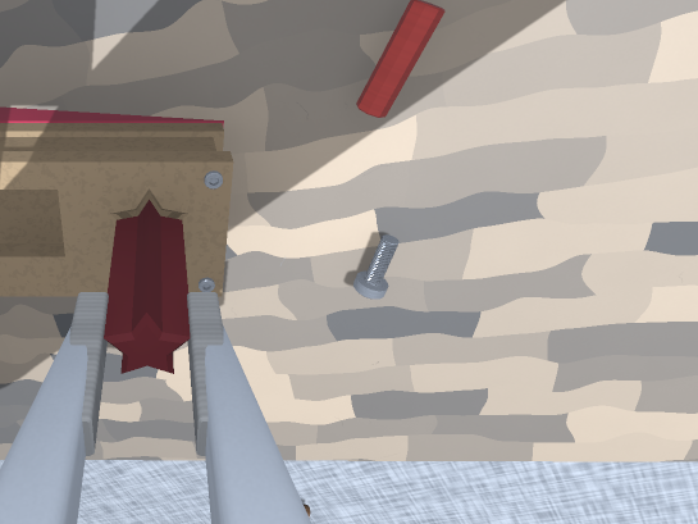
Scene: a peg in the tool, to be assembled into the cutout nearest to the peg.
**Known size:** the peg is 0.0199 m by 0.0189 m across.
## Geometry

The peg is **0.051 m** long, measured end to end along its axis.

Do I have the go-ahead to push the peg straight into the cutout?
Yes. It's lined up and straight, so guide it straight in.
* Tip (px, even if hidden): x=149, y=226
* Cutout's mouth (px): x=149, y=224
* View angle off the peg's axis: 32°
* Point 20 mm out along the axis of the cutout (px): x=148, y=263
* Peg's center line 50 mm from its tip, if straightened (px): x=147, y=347
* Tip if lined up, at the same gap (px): x=149, y=226
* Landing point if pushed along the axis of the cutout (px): x=149, y=224
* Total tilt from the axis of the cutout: 0°
